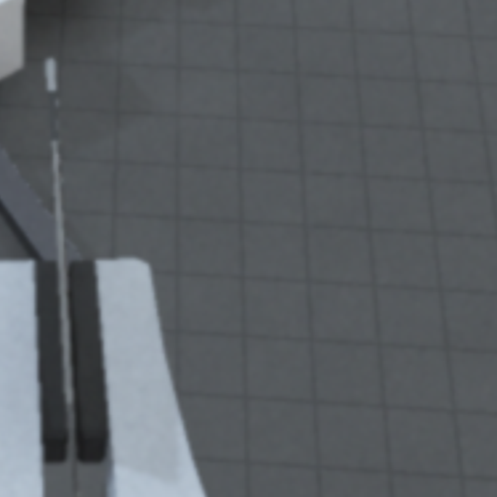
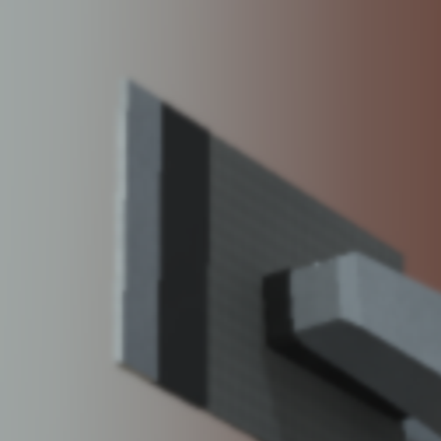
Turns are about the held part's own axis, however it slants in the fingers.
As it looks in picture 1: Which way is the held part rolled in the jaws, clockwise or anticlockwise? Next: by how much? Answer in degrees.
5 deg anticlockwise
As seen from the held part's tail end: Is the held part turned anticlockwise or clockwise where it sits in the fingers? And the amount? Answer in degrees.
5 deg anticlockwise
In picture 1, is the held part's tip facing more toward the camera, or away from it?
Away
